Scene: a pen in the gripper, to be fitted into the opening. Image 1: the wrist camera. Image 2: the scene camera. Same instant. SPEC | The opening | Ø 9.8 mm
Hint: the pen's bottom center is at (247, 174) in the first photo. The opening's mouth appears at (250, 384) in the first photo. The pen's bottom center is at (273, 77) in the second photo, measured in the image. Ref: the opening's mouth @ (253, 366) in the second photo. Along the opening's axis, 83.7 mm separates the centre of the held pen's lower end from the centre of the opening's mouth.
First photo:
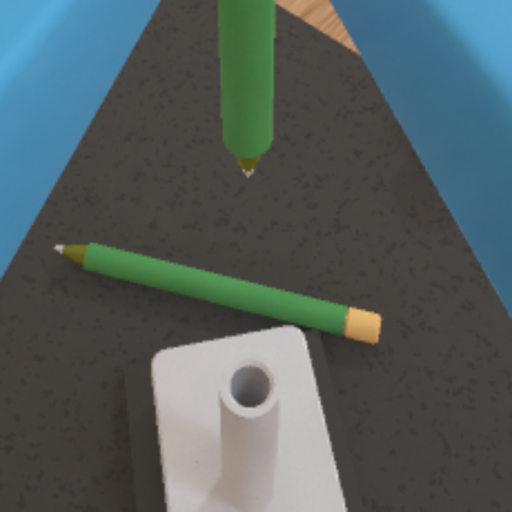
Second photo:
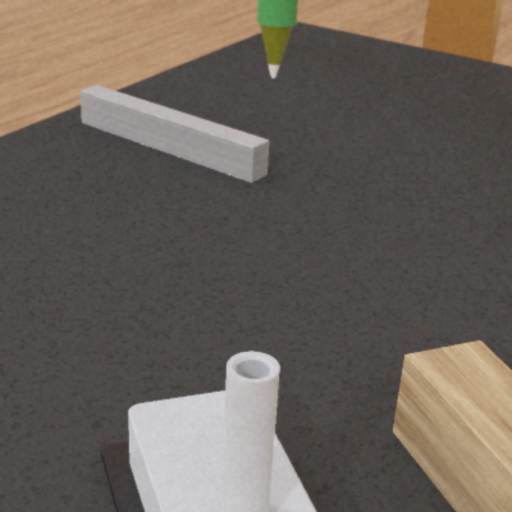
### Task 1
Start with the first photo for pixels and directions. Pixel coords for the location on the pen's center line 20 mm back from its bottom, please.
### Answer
(247, 111)
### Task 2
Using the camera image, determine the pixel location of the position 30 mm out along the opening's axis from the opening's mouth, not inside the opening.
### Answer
(250, 321)
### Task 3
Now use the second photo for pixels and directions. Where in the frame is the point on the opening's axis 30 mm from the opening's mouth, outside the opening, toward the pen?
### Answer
(258, 274)
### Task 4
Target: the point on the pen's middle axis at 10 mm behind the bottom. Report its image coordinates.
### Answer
(275, 33)
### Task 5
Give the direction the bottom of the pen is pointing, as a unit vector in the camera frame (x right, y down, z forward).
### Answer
[-0.02, 0.87, 0.50]
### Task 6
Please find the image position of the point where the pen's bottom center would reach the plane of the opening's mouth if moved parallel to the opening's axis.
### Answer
(255, 368)
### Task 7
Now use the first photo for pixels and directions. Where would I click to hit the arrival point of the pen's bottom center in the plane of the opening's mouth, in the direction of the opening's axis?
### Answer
(247, 380)
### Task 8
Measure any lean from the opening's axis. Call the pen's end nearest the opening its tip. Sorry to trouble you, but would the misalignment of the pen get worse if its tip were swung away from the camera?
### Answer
Yes
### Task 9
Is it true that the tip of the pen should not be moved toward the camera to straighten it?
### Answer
No
